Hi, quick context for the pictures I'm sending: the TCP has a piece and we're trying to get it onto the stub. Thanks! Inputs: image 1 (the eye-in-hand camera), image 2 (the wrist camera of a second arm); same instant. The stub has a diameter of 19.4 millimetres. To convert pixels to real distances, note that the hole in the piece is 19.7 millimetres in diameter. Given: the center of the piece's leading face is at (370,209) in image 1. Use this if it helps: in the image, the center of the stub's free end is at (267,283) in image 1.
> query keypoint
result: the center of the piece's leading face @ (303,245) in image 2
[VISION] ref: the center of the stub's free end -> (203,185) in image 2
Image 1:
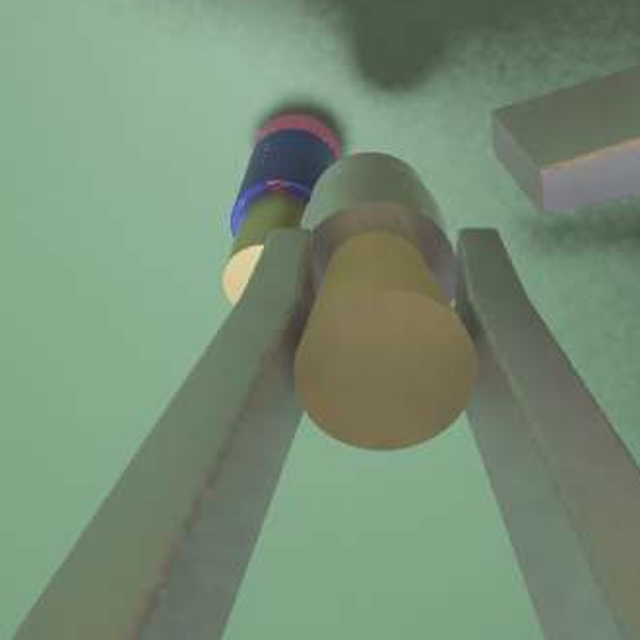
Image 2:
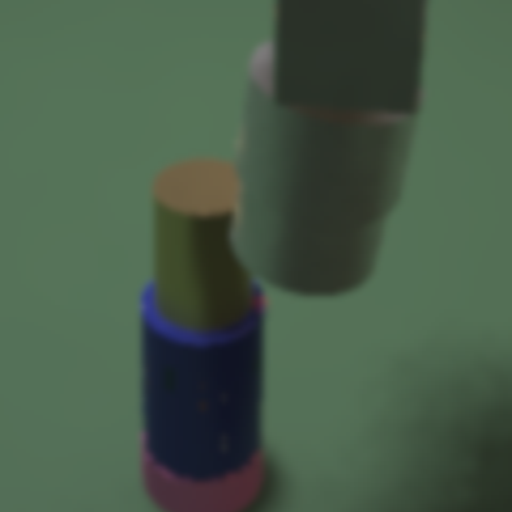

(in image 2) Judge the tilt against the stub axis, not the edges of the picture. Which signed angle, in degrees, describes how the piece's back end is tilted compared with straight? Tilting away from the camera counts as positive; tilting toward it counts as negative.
-4°
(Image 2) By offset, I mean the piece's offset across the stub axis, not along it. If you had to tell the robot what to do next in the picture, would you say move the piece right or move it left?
I'd say move it left.
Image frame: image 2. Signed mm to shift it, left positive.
17.8 mm
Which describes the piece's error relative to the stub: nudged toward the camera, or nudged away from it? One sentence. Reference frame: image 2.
It's nudged toward the camera.
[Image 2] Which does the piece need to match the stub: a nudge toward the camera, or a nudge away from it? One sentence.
It needs a nudge away from the camera.
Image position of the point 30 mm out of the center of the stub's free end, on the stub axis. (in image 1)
(247,370)
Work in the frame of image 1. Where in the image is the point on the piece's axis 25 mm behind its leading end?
(374,259)
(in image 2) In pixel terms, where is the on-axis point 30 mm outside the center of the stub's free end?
(204,41)
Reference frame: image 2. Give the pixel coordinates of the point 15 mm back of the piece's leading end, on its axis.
(318,170)
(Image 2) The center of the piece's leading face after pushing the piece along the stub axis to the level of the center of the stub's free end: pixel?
(302,268)
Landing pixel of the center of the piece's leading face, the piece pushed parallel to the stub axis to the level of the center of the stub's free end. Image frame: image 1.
(370,199)
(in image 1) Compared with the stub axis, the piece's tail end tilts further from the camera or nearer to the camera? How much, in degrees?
8 degrees nearer
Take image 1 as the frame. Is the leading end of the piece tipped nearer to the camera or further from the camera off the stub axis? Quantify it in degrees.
8 degrees further
